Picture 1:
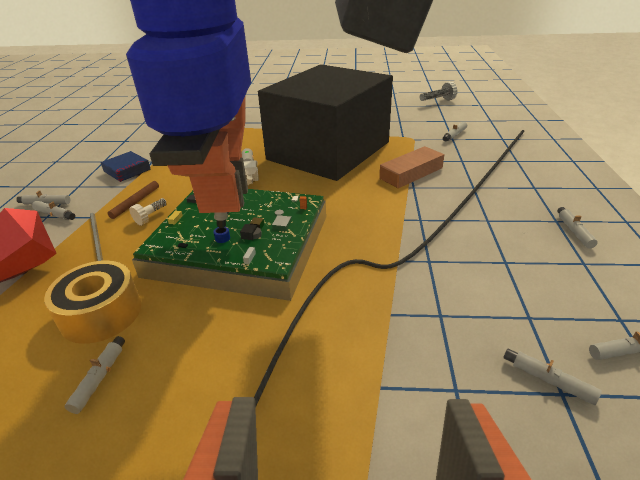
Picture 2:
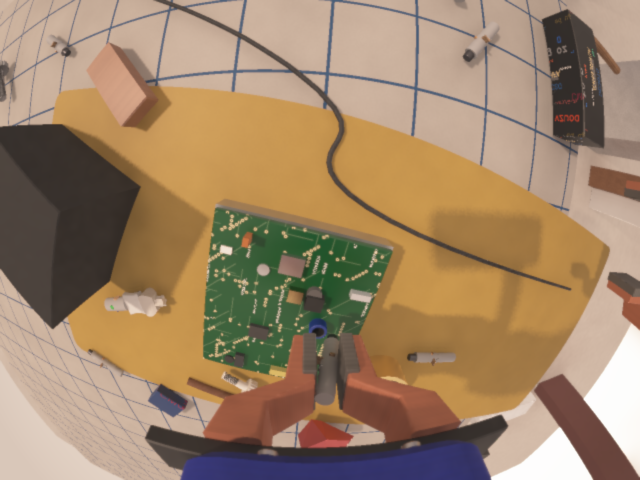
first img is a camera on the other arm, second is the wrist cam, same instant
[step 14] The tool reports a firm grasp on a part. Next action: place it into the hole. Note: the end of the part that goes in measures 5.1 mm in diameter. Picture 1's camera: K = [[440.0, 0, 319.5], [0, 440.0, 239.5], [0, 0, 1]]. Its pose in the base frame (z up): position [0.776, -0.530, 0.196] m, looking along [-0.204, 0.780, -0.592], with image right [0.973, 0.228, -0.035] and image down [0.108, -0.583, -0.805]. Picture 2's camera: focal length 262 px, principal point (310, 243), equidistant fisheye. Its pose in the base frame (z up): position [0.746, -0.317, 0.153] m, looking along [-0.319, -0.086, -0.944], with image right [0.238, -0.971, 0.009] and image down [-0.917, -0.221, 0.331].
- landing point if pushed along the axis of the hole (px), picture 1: (223, 236)
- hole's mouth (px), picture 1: (221, 230)
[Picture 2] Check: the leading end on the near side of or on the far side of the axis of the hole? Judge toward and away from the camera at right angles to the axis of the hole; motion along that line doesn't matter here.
near side
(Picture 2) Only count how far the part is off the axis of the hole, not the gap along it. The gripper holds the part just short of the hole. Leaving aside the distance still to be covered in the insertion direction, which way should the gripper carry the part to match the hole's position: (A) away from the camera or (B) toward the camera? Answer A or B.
A
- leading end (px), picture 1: (221, 225)
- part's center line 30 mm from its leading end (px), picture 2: (326, 382)
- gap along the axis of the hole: 7.4 mm
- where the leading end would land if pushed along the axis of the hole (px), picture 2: (331, 328)
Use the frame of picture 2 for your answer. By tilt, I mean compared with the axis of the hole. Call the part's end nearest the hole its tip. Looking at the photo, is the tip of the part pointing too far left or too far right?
It's pointing too far right.
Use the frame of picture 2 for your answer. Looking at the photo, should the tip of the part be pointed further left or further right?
It should be pointed further left.
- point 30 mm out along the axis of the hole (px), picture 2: (320, 378)
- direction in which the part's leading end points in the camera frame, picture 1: [-0.05, 0.88, 0.46]
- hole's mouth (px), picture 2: (318, 332)
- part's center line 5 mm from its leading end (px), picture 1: (220, 217)
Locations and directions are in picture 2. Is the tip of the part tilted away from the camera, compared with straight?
Yes
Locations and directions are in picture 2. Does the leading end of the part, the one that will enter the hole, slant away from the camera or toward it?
away
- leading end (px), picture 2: (332, 337)
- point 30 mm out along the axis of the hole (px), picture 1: (211, 184)
